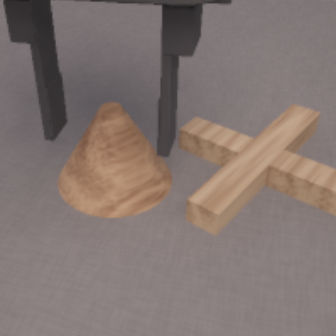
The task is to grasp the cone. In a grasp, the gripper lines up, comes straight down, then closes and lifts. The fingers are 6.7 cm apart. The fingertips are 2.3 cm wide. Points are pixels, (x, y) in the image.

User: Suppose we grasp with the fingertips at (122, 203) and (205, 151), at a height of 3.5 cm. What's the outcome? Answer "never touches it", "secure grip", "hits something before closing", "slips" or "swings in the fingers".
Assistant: never touches it
